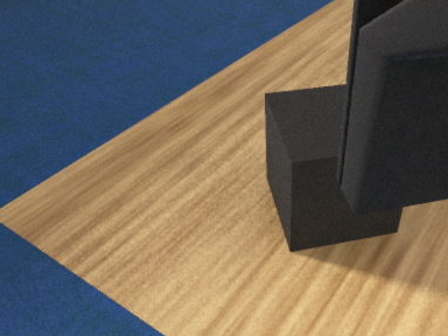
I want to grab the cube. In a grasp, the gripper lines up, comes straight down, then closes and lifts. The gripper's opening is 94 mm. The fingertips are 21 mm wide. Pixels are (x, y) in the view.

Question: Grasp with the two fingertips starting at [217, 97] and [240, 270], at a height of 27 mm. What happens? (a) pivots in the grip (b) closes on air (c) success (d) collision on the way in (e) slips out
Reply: b
